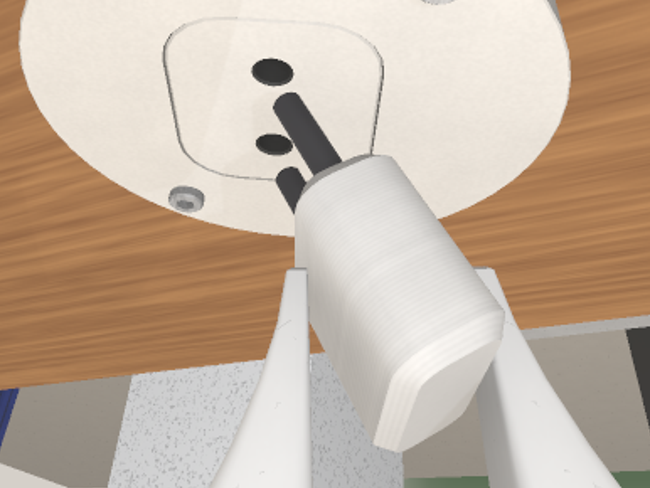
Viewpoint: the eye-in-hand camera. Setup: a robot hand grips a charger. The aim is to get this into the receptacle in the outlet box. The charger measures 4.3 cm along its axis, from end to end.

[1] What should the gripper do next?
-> Tilt the charger's back end 31 degrees left and 4 degrees farther from the camera, pivoting on its leading end. Move the charger 2 mm left. Then guide it straight in.

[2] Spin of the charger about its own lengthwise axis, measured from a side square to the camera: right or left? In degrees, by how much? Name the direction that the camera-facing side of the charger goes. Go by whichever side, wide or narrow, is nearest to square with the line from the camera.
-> Right, 18 degrees
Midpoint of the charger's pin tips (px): (285, 139)
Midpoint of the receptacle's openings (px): (273, 110)
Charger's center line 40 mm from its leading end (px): (431, 379)
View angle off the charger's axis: 58 degrees
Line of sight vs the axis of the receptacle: 53 degrees
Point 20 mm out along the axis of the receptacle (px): (259, 222)
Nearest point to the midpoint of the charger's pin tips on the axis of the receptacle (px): (270, 138)
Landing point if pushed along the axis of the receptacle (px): (288, 112)
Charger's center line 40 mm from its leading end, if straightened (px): (256, 418)
